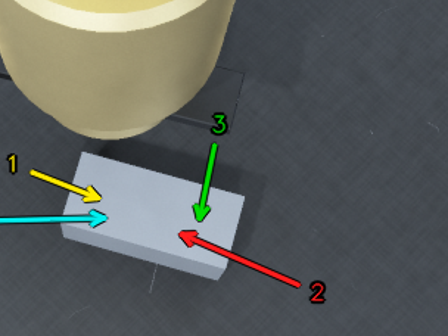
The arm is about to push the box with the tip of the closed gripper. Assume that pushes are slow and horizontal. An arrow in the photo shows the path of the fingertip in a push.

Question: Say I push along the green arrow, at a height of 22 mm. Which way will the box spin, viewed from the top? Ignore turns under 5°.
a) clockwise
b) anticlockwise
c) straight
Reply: a
